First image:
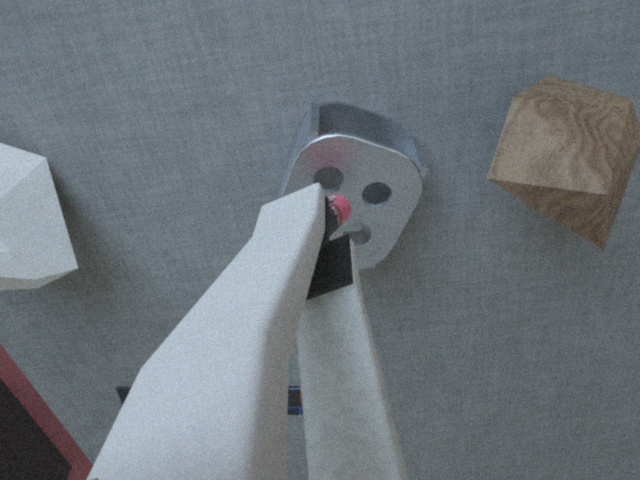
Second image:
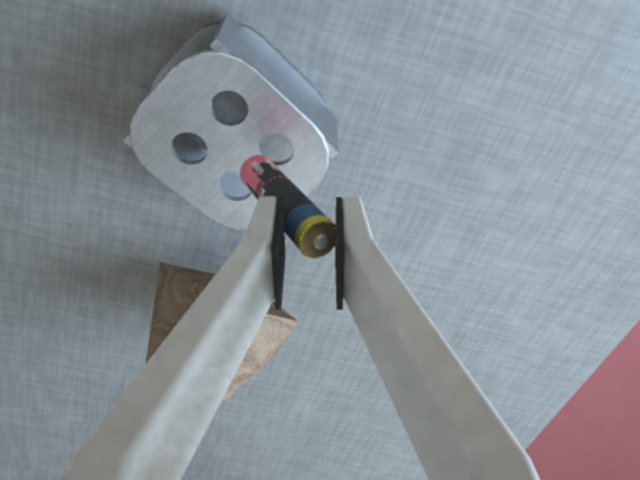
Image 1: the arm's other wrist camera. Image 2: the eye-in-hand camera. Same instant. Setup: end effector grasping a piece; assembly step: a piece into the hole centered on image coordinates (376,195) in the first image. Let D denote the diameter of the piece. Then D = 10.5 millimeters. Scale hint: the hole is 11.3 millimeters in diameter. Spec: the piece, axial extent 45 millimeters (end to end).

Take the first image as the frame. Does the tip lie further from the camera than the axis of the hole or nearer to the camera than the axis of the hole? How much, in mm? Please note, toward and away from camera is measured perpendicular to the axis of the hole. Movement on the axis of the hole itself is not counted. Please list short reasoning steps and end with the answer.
The first image: tip at x=336, y=208, hole at x=376, y=195
The second image: tip at x=256, y=171, hole at x=236, y=186
Let g be the gap along the axis, d the offset away from the first image's camera, and s the offset to the right in the first image
s ≈ -15.0 mm
In the first image it looks 2.3 mm out along the axis: 0.53 g + 0.84 d + 0.06 s = 2.3
In the second image it looks 4.8 mm across the axis (right is positive): -1.0 d - 0.05 s = 4.8
Solving: g = 12.5 mm, d = -4.0 mm
So: 4.0 mm nearer

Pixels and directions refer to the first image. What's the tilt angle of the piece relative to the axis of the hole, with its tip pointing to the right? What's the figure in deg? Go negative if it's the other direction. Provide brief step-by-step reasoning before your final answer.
Tip at x=336, y=208
10 mm back along its center line: x=329, y=214
If it were straight, that would be at x=337, y=225
The difference has a component of 6.5 px to the left
At about 2.97 px/mm, that's 6.5 / 2.97 = 2.2 mm
Its back end leans asin(2.2 / 10) = 13° that way, so its tip points to the right
So: 13

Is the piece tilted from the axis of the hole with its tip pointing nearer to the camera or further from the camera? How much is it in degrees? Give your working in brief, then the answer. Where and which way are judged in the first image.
Tip at x=336, y=208
10 mm back along its center line: x=329, y=214
If it were straight, that would be at x=337, y=225
The difference has a component of 9.4 px nearer to the camera
At about 2.46 px/mm, that's 9.4 / 2.46 = 3.8 mm
Its back end leans asin(3.8 / 10) = 22° that way, so its tip points further from the camera
So: 22 degrees further
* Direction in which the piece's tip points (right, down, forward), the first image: [0.27, -0.26, 0.93]
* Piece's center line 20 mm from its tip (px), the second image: x=281, y=198
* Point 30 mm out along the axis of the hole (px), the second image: x=223, y=241
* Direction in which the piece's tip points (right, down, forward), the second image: [-0.43, -0.47, 0.77]
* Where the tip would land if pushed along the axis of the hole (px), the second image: x=259, y=151
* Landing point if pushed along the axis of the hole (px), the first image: x=335, y=190

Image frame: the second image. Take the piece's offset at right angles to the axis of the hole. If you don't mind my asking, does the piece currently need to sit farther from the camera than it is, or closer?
farther

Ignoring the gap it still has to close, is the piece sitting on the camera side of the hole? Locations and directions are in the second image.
Yes
